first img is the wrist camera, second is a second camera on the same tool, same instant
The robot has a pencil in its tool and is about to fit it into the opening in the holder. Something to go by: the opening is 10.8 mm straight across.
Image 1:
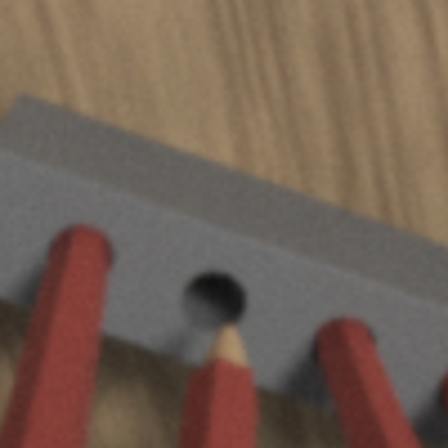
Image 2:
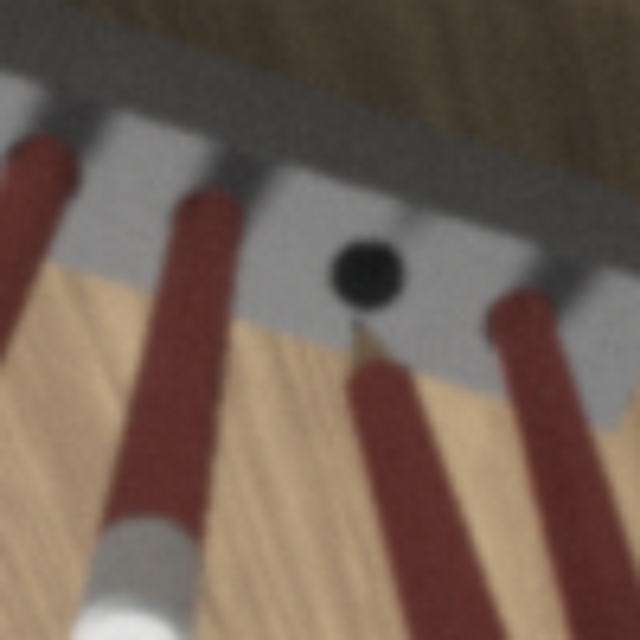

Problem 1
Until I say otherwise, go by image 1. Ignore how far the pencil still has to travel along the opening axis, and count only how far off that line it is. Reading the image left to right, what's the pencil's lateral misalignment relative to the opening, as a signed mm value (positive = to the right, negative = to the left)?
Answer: +2.0 mm
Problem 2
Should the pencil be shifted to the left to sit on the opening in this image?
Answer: Yes
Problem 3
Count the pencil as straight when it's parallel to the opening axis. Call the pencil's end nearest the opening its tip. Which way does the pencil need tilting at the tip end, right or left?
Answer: Left
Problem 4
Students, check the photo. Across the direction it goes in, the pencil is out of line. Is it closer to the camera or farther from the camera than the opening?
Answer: Closer
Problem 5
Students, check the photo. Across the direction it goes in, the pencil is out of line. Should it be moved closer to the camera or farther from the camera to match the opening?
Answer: Farther
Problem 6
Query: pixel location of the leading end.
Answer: [229, 319]
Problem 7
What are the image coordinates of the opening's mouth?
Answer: [213, 302]
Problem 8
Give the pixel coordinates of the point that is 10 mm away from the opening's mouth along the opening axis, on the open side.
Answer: [216, 326]
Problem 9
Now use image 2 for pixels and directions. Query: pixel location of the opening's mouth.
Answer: [367, 275]
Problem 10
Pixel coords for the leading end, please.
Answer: [357, 321]
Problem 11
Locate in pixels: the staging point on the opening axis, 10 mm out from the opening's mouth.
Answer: [369, 303]
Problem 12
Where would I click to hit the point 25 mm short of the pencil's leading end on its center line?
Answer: [381, 399]
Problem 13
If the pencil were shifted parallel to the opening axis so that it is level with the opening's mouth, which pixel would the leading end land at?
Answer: [355, 289]
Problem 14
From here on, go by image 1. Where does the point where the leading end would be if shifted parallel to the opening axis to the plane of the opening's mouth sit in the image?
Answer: [224, 291]
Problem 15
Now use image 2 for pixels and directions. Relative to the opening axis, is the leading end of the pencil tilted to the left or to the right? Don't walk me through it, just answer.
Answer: left
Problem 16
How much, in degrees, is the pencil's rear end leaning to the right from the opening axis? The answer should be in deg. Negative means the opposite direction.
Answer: 5
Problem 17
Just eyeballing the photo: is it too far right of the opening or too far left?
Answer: It's too far left.
